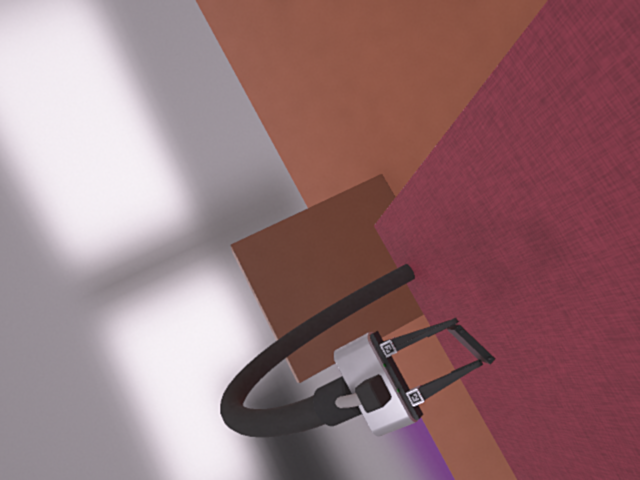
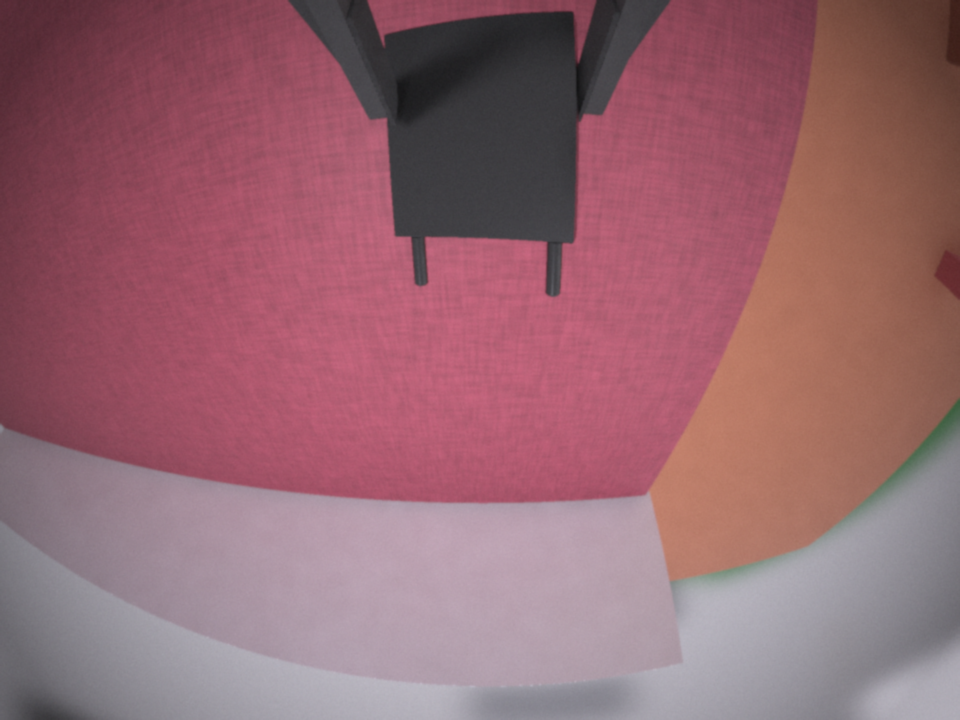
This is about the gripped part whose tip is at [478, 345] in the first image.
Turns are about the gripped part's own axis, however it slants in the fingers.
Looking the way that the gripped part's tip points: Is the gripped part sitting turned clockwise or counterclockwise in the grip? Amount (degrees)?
17° clockwise

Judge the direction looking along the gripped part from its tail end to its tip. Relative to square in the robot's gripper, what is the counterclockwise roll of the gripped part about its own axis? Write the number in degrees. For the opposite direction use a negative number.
-17
